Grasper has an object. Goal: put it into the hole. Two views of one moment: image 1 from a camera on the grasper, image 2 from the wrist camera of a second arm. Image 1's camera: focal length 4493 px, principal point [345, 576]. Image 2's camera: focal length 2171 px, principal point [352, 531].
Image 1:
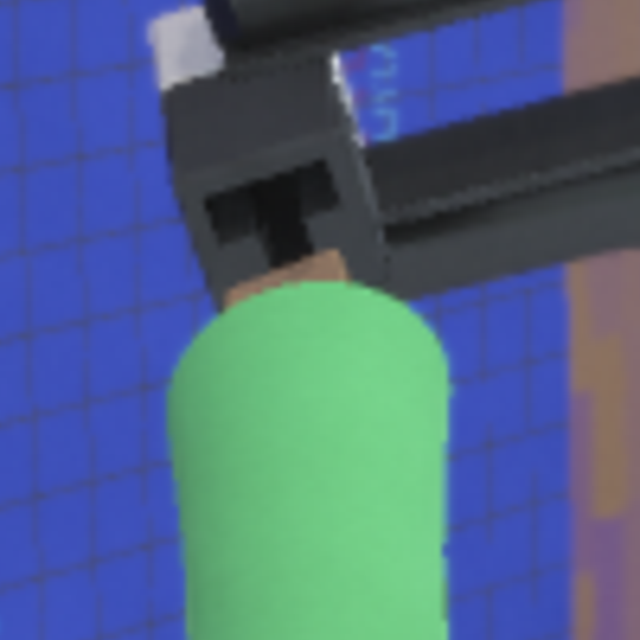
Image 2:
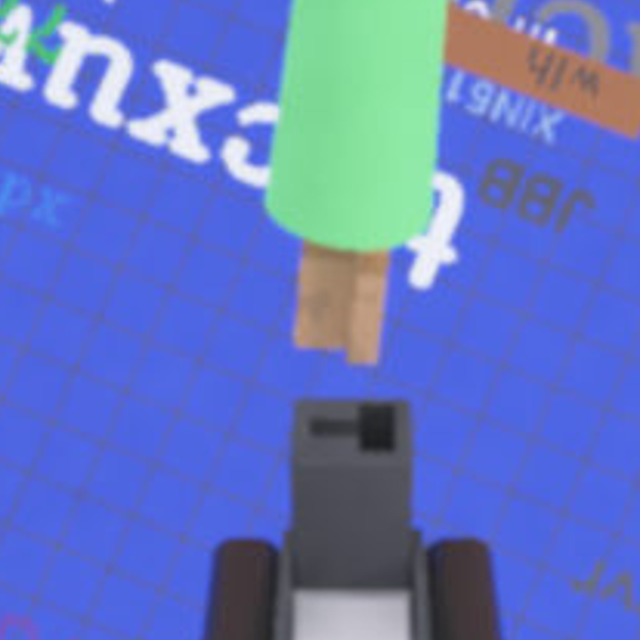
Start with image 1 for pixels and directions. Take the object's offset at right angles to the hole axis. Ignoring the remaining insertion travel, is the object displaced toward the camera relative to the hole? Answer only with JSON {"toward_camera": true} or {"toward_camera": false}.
{"toward_camera": false}
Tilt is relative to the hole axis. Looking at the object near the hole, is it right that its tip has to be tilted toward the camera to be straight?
Yes
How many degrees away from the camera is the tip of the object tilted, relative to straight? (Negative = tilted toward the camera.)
5°
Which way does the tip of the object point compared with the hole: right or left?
Right
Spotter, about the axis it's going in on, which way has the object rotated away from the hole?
Counterclockwise
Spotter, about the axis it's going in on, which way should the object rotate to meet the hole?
Clockwise
